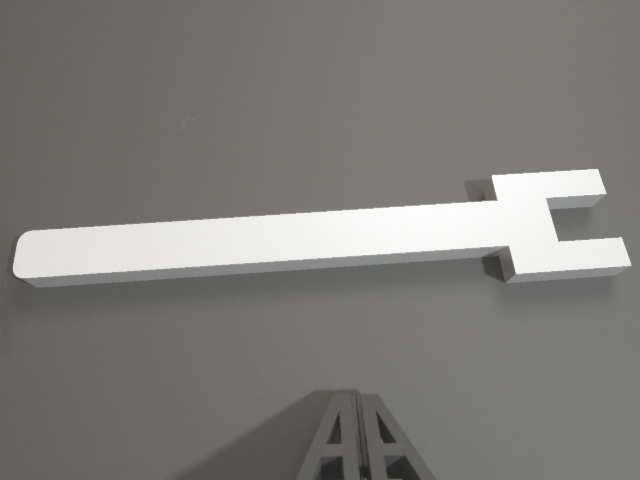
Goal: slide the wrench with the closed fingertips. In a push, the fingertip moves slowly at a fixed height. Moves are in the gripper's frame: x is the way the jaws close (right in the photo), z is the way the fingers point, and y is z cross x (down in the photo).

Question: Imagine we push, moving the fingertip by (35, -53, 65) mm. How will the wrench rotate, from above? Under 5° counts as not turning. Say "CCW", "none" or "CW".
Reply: CCW
